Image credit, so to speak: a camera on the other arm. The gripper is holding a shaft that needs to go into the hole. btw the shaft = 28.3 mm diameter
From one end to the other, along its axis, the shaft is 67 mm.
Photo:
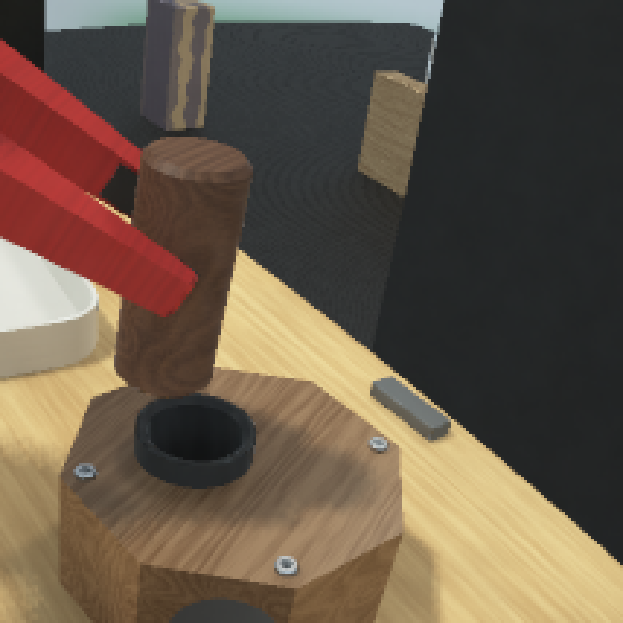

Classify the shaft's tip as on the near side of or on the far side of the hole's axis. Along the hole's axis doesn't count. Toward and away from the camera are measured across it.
near side
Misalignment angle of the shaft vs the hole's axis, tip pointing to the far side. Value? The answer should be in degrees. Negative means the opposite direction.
1
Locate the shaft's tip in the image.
(162, 373)
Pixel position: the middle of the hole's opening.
(196, 426)
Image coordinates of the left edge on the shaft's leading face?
(120, 366)
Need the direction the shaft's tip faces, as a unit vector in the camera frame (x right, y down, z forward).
[-0.15, 0.74, 0.65]
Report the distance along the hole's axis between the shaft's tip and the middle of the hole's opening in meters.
0.0227 m
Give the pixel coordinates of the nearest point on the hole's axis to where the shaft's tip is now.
(203, 364)
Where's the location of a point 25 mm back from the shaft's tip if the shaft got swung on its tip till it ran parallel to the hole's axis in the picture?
(168, 295)
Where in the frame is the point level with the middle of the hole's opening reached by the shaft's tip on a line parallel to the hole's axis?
(157, 436)
